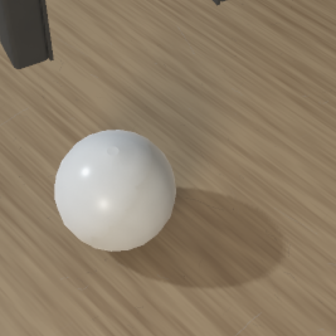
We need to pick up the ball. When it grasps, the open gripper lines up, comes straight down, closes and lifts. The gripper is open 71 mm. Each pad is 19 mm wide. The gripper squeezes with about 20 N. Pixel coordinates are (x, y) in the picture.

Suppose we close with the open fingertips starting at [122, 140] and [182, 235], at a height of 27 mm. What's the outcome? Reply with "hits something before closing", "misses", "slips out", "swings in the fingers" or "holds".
holds
